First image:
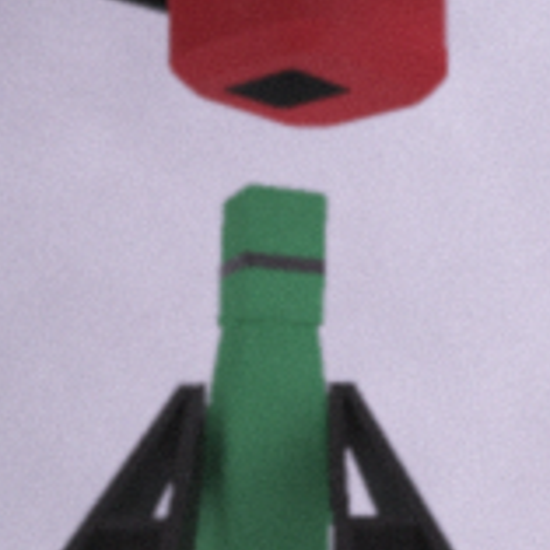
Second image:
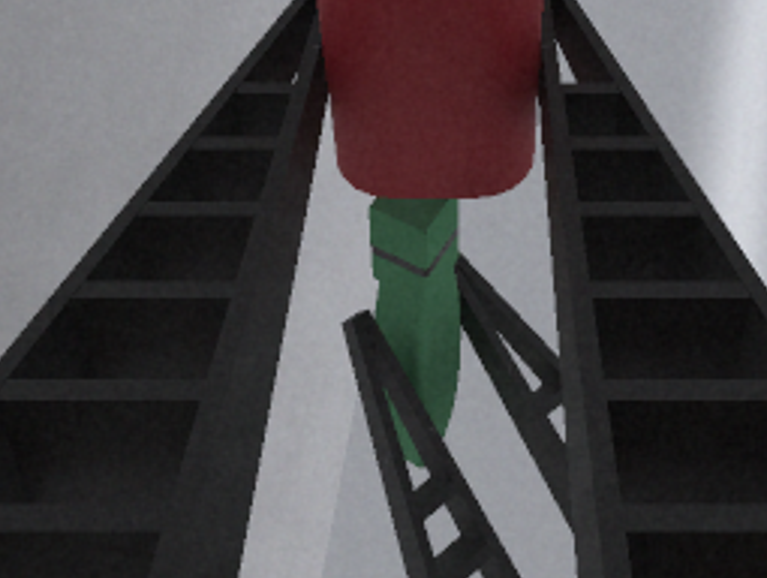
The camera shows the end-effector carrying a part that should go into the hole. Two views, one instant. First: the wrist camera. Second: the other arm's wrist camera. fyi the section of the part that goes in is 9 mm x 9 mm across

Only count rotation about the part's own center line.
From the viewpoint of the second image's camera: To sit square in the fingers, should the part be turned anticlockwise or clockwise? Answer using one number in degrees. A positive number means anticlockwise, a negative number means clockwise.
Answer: -22

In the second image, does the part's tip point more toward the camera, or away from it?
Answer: toward

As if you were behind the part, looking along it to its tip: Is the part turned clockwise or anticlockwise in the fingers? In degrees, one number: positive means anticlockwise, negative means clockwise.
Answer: -22
